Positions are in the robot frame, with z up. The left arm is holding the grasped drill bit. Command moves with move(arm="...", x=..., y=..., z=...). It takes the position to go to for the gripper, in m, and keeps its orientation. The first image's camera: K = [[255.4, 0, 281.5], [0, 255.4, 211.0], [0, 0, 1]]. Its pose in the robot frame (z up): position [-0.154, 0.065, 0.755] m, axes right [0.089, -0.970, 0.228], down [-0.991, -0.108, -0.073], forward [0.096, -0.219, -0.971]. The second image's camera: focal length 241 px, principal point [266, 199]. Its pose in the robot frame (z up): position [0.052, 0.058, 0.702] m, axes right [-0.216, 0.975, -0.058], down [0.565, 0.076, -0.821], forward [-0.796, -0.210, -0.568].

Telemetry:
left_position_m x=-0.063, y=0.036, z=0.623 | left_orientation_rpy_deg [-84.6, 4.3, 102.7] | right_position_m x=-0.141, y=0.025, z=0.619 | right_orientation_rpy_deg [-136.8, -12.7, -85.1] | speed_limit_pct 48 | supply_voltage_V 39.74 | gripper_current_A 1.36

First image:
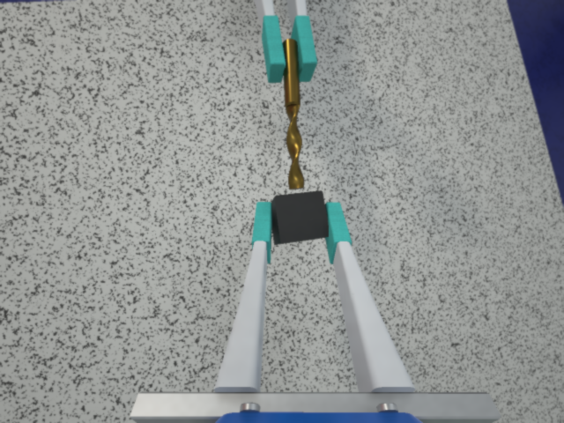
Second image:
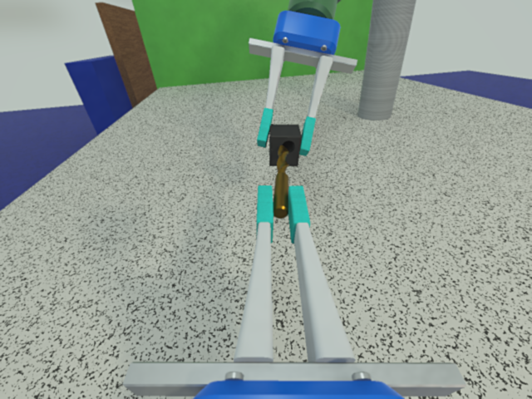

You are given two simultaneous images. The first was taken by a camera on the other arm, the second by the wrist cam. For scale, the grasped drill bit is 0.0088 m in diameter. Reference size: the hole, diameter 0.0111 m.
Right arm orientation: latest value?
[-136.8, -12.7, -85.1]
